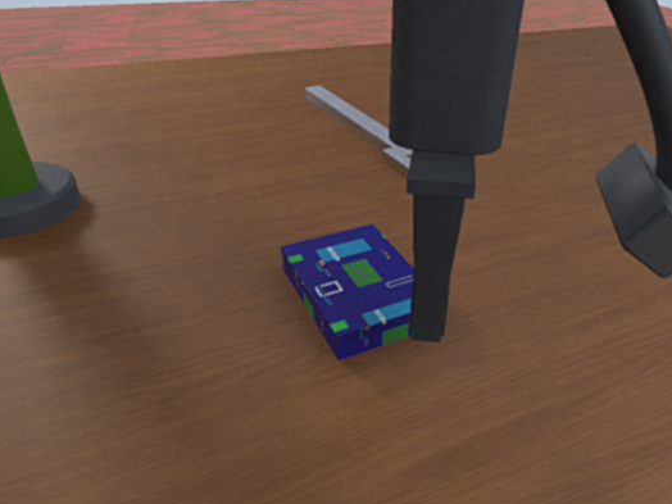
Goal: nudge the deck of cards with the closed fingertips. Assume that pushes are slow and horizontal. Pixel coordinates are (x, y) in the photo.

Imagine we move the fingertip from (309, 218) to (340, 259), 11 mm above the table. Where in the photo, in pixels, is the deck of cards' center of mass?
(357, 284)

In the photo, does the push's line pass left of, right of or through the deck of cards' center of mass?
Through it

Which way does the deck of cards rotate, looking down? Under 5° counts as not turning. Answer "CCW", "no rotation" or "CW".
no rotation
